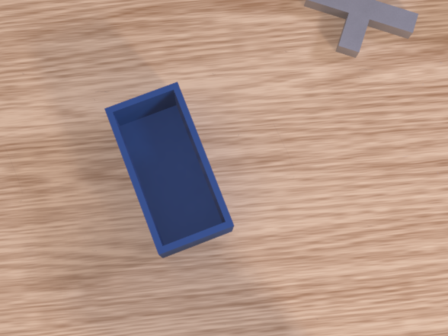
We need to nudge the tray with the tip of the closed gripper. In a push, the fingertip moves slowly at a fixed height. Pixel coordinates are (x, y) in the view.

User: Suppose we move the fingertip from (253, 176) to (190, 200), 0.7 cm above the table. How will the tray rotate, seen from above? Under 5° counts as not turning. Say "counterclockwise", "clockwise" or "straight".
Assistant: clockwise
